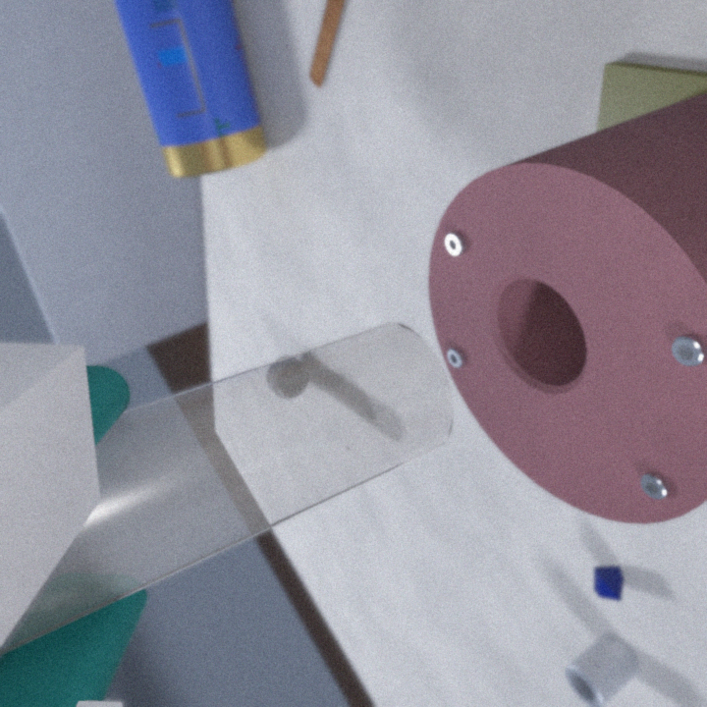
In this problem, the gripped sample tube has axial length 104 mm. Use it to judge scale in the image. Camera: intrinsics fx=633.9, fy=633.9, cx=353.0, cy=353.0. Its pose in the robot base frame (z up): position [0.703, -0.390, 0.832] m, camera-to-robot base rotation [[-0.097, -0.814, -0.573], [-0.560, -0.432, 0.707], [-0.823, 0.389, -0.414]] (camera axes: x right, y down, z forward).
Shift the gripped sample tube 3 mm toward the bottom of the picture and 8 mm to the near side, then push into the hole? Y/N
No. That move goes the wrong way. Swing the gripped sample tube's rear end 4.9° toward the bottom of the picture and 3.7° to the far side, pivoting on its leading end. Shift the gripped sample tube 3 mm toward the bottom of the picture and 8 mm to the far side. Then guide it straight in.
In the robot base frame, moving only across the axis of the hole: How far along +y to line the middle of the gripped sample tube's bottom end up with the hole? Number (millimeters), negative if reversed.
4
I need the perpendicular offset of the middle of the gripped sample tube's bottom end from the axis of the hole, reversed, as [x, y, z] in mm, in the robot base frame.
[-7.9, 4.1, 0.0]
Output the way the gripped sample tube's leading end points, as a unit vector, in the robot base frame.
[-0.11, -0.01, -0.99]
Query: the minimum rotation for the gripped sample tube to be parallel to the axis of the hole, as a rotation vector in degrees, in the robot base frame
[1, -6, 0]
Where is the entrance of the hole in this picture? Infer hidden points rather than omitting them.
(534, 335)
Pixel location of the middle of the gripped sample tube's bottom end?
(412, 385)
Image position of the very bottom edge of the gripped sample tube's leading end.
(437, 442)
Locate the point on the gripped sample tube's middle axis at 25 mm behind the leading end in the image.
(295, 432)
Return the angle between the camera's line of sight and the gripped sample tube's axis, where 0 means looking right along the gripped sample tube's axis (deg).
58.6°
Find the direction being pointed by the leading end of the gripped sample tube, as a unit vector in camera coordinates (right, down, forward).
[0.84, -0.29, 0.46]
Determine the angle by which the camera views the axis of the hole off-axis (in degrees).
50.7°
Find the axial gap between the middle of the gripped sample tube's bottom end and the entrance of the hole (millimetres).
38 mm
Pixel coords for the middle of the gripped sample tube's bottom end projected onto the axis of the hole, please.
(401, 407)
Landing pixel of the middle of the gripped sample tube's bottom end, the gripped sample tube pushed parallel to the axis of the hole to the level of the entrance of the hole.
(551, 313)
